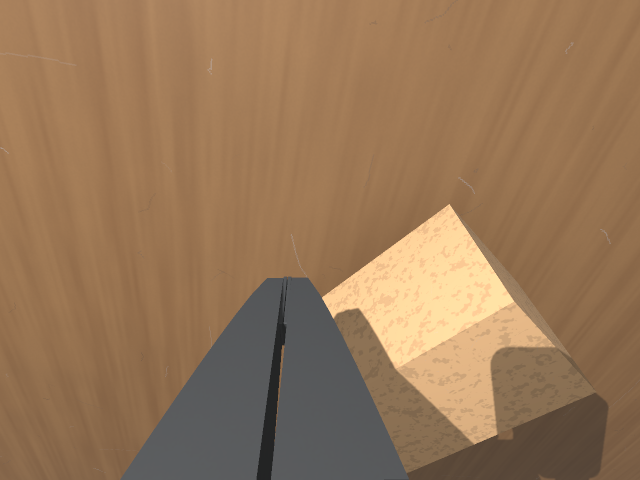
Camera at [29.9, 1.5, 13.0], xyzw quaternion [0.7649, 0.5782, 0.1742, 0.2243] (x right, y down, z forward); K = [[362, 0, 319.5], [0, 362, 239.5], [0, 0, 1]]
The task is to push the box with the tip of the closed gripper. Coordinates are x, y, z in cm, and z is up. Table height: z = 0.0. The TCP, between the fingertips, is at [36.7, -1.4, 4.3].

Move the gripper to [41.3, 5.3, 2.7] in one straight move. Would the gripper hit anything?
Yes
